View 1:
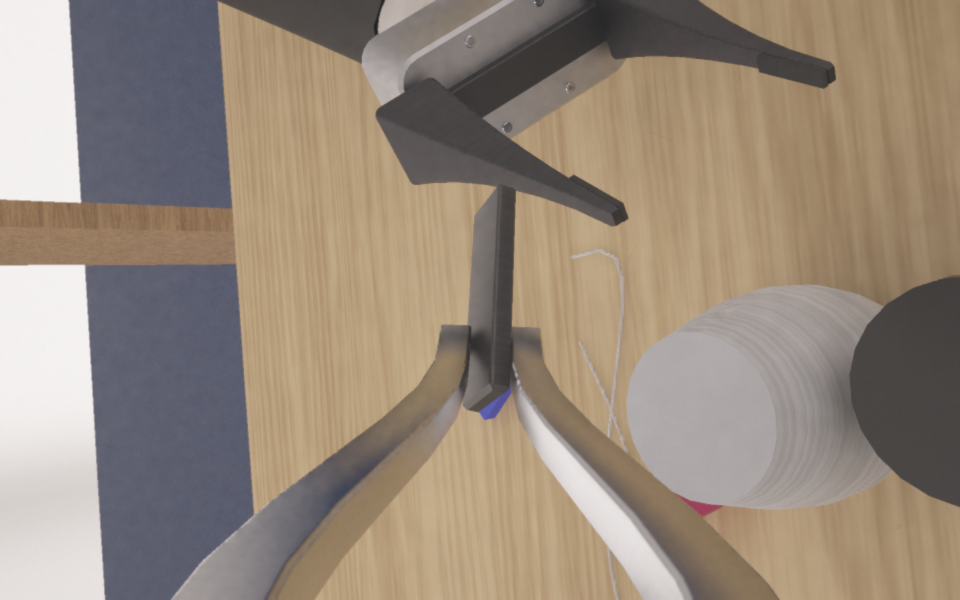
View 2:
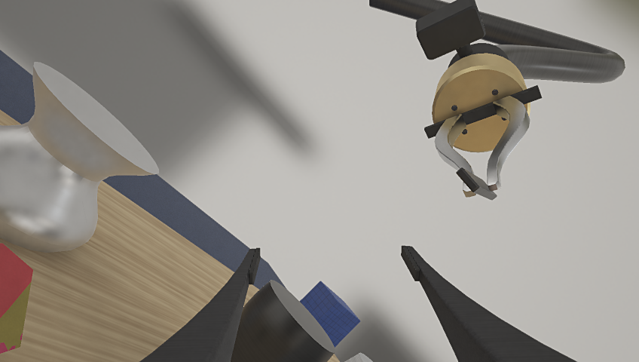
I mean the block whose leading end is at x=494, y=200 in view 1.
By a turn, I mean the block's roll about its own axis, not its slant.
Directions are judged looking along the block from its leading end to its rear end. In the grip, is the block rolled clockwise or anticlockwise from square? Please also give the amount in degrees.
anticlockwise, 24°
